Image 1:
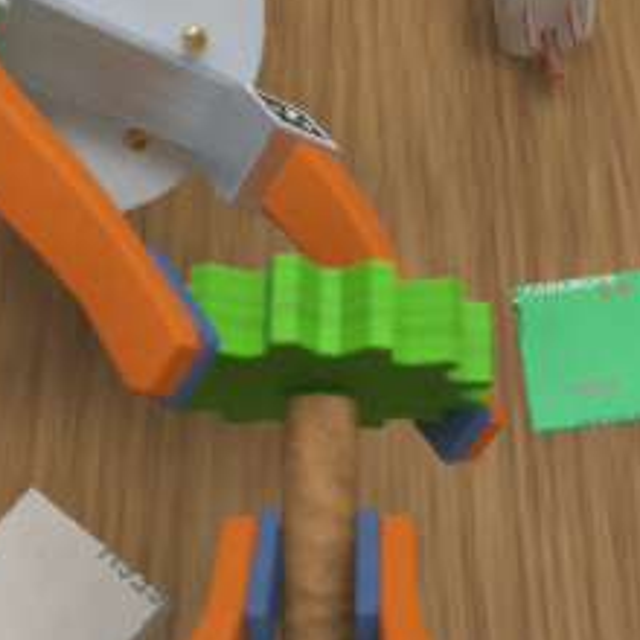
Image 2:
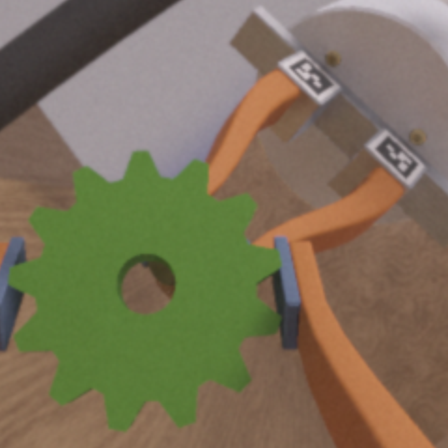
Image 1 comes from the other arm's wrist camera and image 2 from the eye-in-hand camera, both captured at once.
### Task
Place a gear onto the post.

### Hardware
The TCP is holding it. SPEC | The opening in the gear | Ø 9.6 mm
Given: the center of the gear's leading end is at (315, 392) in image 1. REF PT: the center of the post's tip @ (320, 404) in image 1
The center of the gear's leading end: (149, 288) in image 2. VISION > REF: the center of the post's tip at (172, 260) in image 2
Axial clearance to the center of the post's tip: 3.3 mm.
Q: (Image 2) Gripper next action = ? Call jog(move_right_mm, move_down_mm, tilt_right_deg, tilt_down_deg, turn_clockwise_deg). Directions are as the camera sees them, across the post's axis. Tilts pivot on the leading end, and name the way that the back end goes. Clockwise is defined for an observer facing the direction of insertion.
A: jog(3.8, -5.1, 0, 2, 0)
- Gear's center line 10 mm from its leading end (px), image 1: (317, 316)
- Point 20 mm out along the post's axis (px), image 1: (321, 249)
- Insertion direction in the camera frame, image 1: [0.01, 0.95, -0.30]
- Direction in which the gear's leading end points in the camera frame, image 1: [-0.01, 0.96, -0.28]
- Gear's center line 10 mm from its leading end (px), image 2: (146, 283)
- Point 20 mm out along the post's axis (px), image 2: (168, 249)
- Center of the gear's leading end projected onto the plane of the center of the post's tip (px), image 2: (151, 289)
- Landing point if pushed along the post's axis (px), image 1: (315, 417)
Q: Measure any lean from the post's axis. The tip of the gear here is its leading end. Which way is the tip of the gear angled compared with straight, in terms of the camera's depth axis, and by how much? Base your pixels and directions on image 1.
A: Away from the camera, 1.6°
